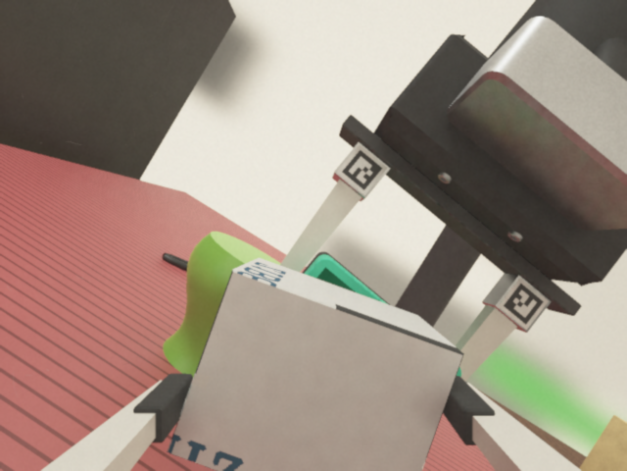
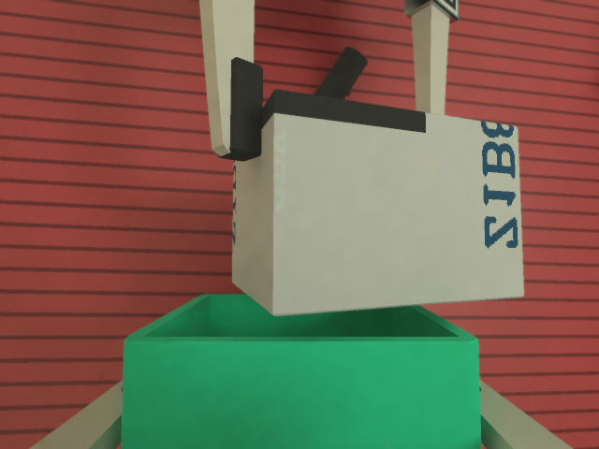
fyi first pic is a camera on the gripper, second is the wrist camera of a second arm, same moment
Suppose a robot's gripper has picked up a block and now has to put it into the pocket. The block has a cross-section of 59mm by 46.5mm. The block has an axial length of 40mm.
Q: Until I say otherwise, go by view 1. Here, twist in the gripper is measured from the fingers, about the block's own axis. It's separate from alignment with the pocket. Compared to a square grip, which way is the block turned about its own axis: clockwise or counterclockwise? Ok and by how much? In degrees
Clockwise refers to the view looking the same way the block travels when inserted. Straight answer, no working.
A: Clockwise, 19°
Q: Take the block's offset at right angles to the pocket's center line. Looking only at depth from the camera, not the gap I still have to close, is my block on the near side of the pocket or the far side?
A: It's on the near side.
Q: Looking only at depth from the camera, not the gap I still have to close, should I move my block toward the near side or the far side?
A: Toward the far side.
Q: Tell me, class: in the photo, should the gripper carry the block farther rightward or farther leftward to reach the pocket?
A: It should carry it farther rightward.
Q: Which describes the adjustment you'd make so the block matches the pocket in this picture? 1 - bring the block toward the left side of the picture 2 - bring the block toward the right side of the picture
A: 2
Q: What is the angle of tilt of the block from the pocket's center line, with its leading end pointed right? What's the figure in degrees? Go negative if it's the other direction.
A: 0
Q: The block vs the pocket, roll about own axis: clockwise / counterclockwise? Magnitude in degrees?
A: Counterclockwise, 20°
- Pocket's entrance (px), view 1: x=347, y=370
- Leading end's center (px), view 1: x=315, y=349
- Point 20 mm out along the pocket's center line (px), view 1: x=353, y=396
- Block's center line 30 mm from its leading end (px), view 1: x=315, y=386
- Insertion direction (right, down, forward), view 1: [0.00, 0.01, 1.00]
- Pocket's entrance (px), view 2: x=301, y=310
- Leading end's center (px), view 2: x=358, y=289
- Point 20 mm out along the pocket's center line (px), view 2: x=301, y=233
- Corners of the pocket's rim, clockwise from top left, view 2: x=143, y=336, x=210, y=295, x=392, y=295, x=459, y=336
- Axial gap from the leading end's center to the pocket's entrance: 5 mm
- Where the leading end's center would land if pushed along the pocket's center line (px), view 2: x=358, y=310
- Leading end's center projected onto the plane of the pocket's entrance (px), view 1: x=315, y=344
